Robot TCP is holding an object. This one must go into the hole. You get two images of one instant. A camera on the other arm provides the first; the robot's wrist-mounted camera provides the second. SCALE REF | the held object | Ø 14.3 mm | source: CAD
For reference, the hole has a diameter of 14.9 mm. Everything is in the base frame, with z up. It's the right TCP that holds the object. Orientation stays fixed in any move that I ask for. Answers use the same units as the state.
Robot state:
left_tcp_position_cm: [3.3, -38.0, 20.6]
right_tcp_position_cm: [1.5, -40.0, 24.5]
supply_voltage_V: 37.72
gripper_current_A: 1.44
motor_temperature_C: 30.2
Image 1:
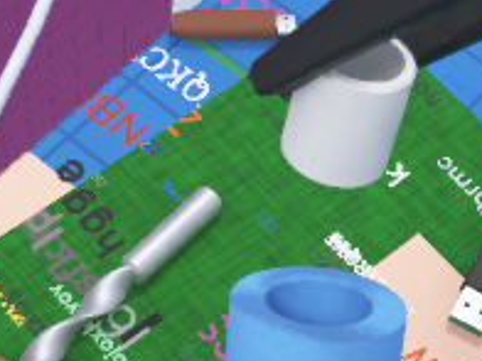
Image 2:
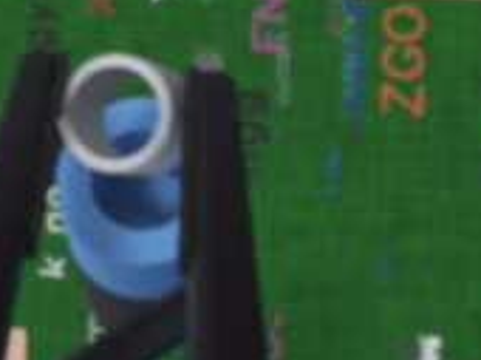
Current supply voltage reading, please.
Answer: 37.72 V
